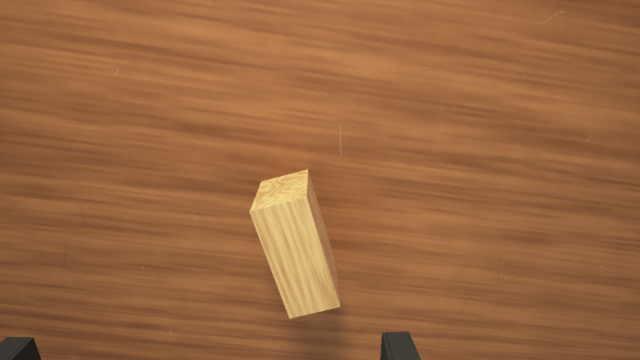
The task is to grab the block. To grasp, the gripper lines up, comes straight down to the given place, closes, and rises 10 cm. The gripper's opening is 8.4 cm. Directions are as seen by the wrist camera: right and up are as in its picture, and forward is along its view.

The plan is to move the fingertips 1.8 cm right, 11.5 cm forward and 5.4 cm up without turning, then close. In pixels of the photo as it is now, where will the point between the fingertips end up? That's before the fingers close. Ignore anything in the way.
(304, 163)

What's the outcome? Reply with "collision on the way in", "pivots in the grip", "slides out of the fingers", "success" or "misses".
slides out of the fingers

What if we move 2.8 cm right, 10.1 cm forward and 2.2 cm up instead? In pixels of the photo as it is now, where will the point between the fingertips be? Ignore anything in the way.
(321, 223)

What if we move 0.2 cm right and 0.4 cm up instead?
(219, 343)
